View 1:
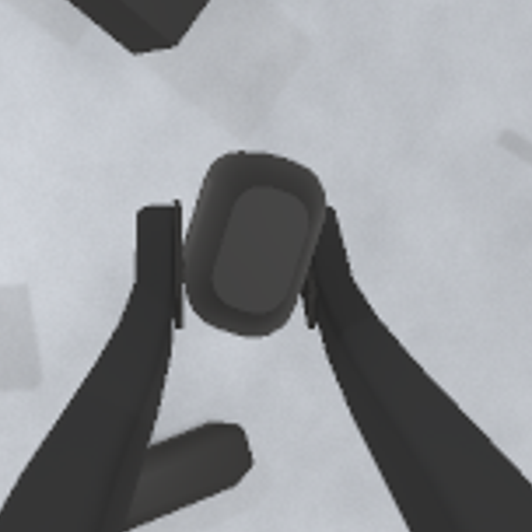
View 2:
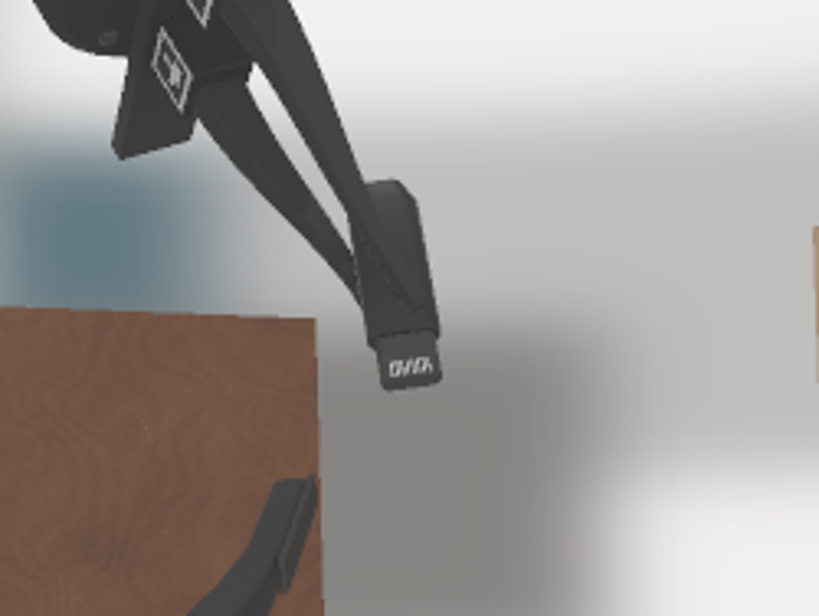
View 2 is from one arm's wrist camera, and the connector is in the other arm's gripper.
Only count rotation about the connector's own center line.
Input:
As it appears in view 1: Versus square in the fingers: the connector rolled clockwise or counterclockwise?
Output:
clockwise
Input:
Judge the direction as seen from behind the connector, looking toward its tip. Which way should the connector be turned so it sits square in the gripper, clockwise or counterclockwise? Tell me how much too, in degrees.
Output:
counterclockwise, 18°
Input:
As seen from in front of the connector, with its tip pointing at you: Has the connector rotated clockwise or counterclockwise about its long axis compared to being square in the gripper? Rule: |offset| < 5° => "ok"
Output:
counterclockwise
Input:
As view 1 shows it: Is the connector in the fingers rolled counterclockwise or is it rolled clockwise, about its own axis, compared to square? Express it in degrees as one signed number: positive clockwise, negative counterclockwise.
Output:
18
